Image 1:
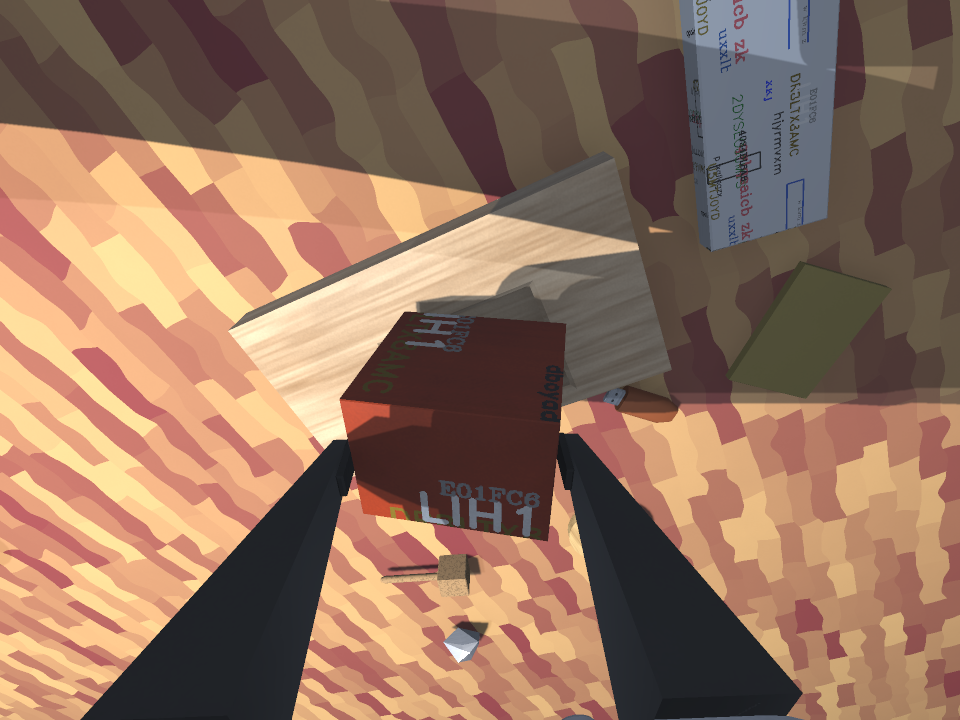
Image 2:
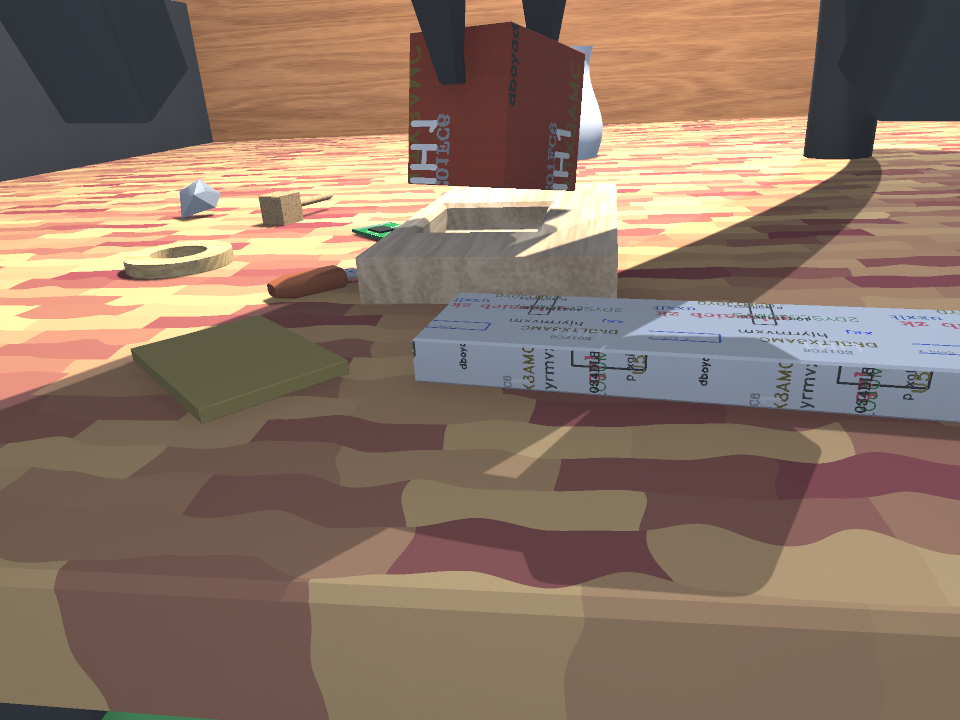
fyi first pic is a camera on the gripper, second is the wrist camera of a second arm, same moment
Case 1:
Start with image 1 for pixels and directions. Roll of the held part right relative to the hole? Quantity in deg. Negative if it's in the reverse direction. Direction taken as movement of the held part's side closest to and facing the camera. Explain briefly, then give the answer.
Across its leading end, its midline runs from [410, 363] to [560, 377]
Matched to the hole, that would run from [418, 388] to [556, 349]
So it's rolled about 24° right
Answer: 24
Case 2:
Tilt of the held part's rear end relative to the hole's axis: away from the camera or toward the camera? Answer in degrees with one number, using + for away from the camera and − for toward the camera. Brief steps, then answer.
If it were straight, the held part would be seen about 33° from end-on
It's seen about 34° from end-on
Its rear end leans 34 - 33 = 1° away from the camera, so its leading end points toward the camera
Answer: 1
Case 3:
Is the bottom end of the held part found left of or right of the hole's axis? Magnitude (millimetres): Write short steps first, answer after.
Leading end at [483, 369], hole at [479, 367]
Gap along the axis ≈ 11.8 mm
Pushed straight in, it lands at [483, 353]
Its miss has a component of 3.7 px right
Scale that way ≈ 2.55 px/mm
Offset = 3.7 / 2.55 = 1.5 mm
Answer: 1.5 mm right
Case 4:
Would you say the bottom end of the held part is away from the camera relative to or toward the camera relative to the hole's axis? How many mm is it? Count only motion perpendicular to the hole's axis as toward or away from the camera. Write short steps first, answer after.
Image 1: leading end at [483, 369], hole at [479, 367]
Image 2: leading end at [495, 187], hole at [485, 215]
Let g be the gap along the axis, d the offset away from image 1's camera, and s the offset to the right in image 1
s ≈ 1.4 mm
In image 1 it looks 1.1 mm out along the axis: 0.53 g + 0.85 d - 0.01 s = 1.1
In image 2 it looks 10.7 mm out along the axis: 0.98 g + 0.1 d - 0.15 s = 10.7
Solving: g = 11.7 mm, d = -6.0 mm
Answer: 6.0 mm toward
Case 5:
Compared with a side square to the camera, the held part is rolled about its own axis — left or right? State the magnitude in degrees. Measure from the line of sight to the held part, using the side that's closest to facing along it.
15° left
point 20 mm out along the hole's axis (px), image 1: [479, 396]
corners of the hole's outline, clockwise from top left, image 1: [384, 345], [529, 287], [571, 387], [438, 432]
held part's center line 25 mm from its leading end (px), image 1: [469, 411]
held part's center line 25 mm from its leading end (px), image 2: [498, 121]
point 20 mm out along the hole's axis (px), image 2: [483, 165]
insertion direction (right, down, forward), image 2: [0.05, 0.92, 0.39]
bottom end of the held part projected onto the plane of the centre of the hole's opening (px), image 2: [496, 217]
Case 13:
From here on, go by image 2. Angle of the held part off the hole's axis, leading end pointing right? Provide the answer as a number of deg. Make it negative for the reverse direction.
-5
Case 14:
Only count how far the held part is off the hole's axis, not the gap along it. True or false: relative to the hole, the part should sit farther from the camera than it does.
True
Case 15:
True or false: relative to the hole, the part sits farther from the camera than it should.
False
